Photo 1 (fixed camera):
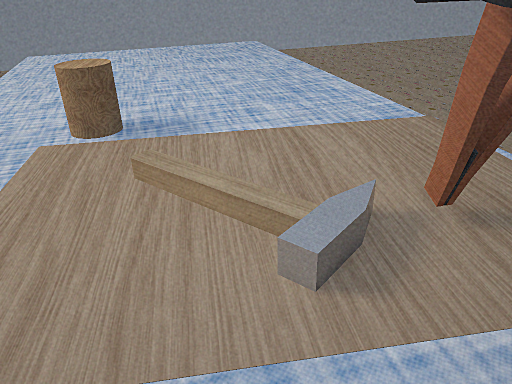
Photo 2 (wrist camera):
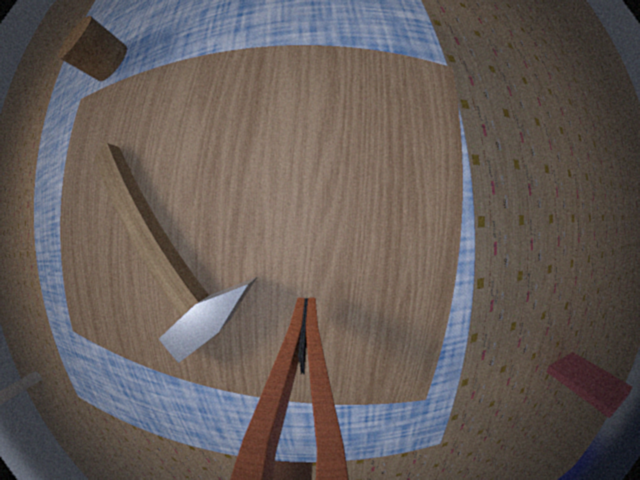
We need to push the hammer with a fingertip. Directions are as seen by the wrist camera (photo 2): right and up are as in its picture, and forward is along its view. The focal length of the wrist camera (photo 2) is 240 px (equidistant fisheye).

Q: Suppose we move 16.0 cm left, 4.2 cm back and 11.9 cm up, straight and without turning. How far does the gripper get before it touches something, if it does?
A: About 3.6 cm

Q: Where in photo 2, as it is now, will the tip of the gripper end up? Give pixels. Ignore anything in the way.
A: (85, 131)

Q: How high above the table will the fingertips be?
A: 5.1 cm

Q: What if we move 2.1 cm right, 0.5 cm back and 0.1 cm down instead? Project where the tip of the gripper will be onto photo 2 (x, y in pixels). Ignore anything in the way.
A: (342, 311)
